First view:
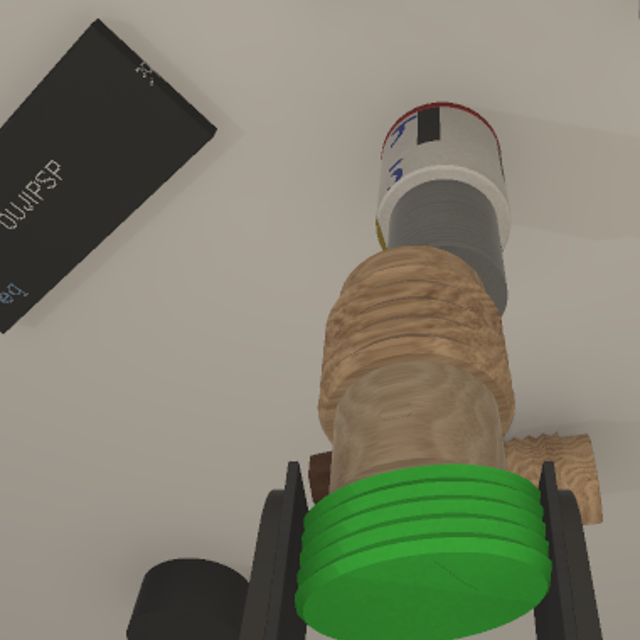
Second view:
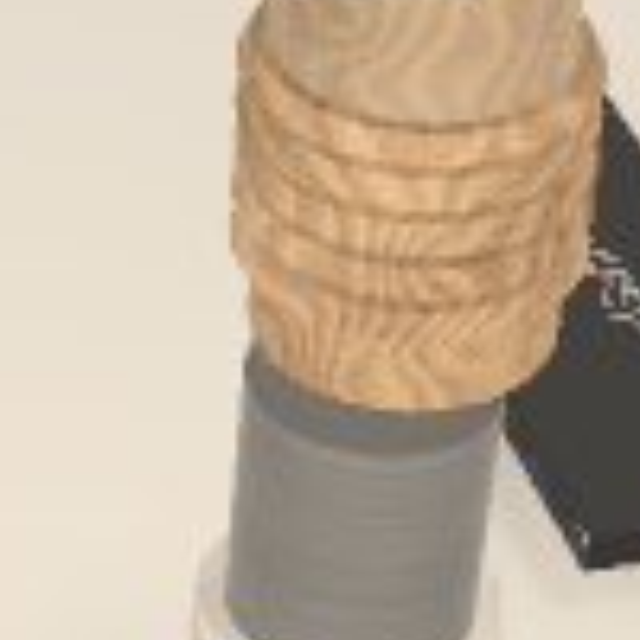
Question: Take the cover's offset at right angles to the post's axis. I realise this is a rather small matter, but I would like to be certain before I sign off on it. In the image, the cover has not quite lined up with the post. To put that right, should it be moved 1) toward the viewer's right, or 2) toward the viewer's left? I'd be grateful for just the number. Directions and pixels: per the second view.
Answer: 2

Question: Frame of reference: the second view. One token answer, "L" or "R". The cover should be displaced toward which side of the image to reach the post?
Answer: L

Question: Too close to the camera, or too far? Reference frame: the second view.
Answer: Too far.

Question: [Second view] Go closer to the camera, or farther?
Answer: Closer.

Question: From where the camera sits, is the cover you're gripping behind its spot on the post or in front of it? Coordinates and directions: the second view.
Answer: Behind

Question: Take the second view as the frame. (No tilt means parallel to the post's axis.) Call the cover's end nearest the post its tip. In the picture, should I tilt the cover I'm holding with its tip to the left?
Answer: Yes

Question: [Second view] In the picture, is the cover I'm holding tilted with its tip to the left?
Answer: No

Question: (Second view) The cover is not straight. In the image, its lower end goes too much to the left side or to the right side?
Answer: right
